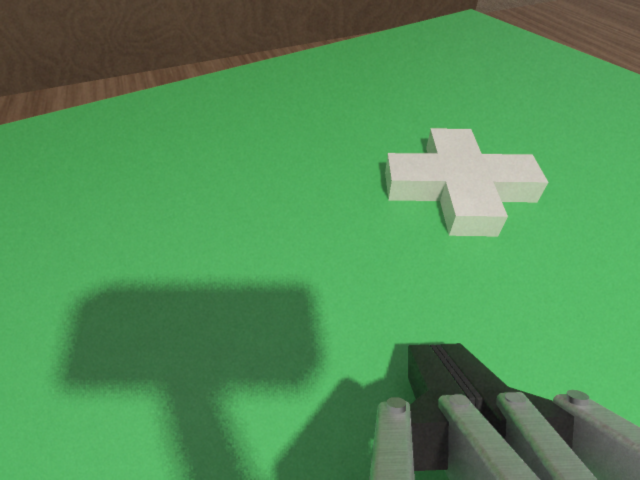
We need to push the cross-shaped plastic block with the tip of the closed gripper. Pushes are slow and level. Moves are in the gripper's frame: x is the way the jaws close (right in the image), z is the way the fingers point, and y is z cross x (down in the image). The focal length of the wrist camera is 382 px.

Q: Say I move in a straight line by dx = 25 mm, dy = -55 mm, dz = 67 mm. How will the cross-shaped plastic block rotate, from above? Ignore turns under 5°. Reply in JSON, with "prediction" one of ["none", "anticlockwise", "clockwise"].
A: {"prediction": "none"}

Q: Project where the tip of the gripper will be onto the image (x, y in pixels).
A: (442, 192)
